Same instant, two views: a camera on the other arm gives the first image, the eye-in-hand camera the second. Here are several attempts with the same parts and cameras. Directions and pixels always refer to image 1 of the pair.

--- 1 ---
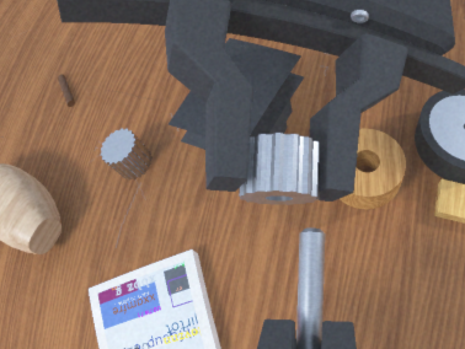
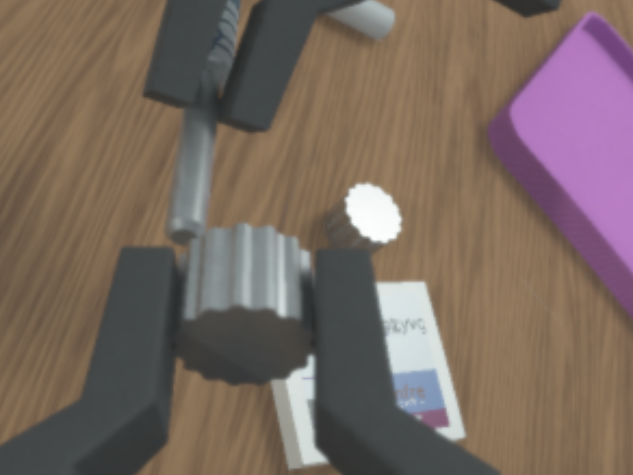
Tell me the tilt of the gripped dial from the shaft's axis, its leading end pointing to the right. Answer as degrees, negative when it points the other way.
0

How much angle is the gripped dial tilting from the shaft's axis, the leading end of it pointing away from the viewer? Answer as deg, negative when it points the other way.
2

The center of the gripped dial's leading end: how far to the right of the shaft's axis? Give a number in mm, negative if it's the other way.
-9.0

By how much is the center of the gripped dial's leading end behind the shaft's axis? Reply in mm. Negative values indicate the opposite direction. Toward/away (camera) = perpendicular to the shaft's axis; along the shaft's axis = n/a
-4.6

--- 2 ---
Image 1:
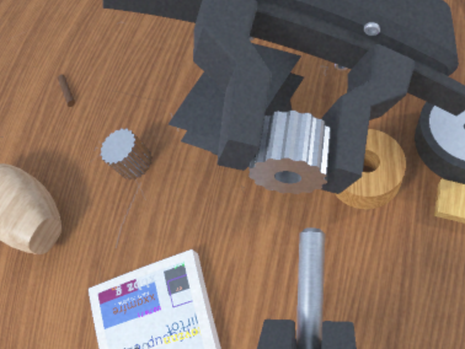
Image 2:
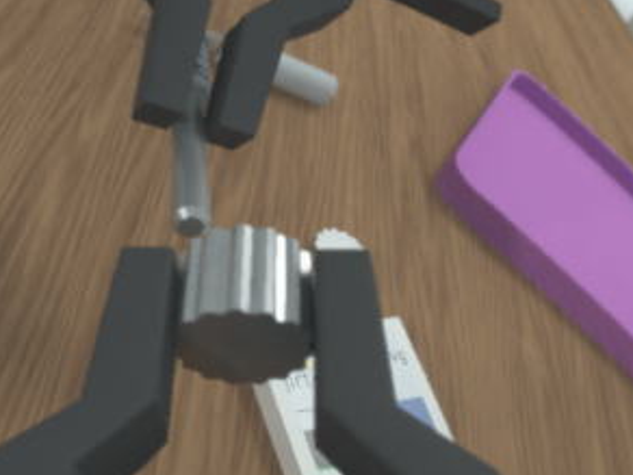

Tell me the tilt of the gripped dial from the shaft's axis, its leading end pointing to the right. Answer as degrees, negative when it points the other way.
-3

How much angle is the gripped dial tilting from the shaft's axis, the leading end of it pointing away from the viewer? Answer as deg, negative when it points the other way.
-12

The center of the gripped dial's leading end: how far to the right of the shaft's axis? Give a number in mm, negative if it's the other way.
-6.9

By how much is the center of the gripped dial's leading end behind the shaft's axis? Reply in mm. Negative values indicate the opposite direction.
-4.3

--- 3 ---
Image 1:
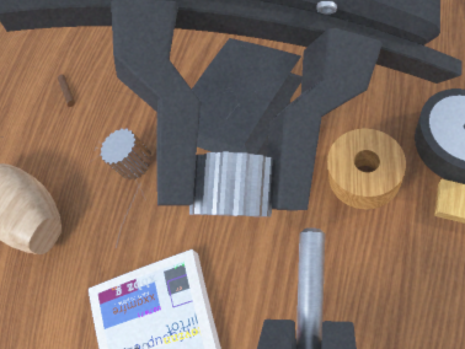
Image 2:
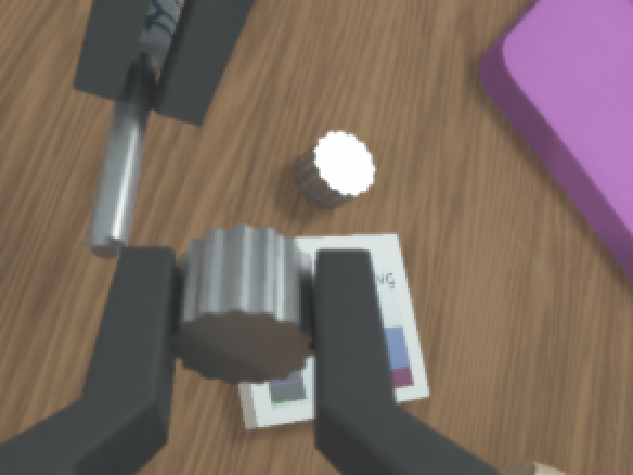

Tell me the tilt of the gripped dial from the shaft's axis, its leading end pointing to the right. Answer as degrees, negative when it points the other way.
-1

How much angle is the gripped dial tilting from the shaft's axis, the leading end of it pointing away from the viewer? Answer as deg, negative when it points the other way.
9

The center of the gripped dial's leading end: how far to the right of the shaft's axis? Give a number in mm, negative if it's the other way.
-21.2

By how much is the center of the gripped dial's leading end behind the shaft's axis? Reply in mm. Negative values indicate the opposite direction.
-6.4

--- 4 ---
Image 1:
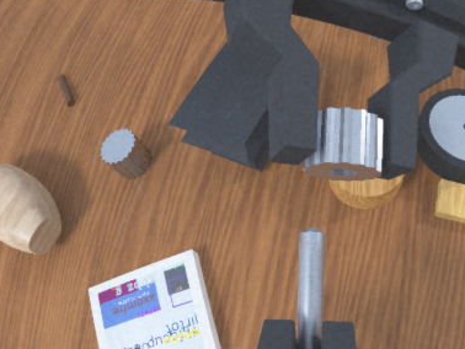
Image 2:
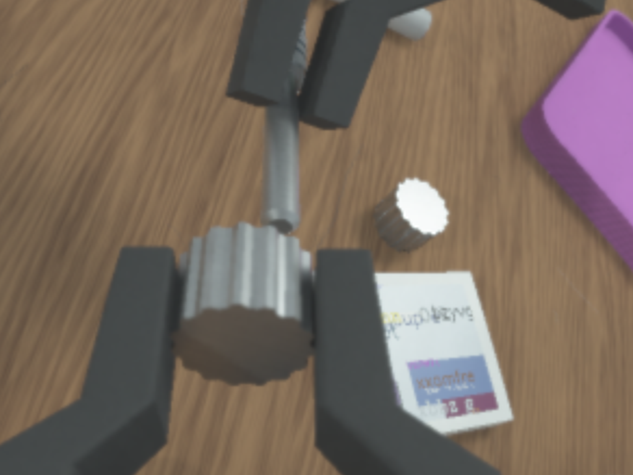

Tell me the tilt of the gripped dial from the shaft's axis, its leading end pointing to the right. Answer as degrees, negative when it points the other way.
-1

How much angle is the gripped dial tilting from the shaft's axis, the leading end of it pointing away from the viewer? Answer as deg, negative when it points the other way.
3

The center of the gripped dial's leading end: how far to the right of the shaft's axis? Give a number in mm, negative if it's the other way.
7.3

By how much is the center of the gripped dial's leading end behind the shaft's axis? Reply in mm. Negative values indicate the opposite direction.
-4.5
